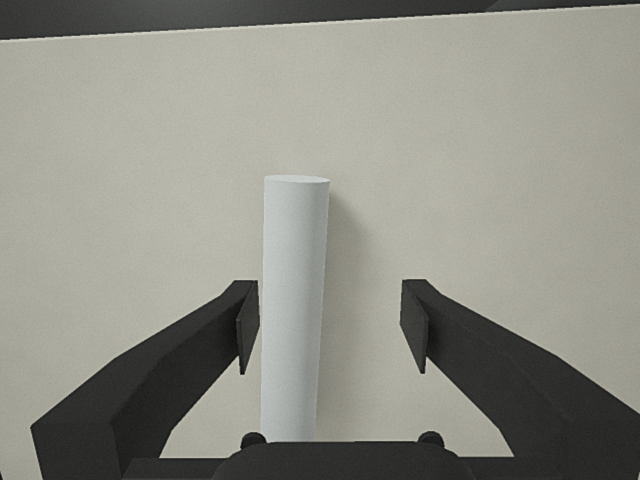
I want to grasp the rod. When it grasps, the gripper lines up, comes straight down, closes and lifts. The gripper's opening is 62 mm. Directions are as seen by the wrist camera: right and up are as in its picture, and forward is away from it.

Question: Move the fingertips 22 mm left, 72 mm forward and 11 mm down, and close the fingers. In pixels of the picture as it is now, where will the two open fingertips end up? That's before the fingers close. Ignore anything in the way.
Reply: (241, 301) and (340, 300)

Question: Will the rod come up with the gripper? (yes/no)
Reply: no

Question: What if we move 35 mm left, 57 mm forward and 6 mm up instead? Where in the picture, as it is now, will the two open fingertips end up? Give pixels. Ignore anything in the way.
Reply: (215, 277) and (320, 276)

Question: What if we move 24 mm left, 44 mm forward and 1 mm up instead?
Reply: (227, 287) and (339, 287)

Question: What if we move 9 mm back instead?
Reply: (255, 306) and (405, 305)

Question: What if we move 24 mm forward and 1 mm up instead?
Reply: (267, 292) and (390, 291)
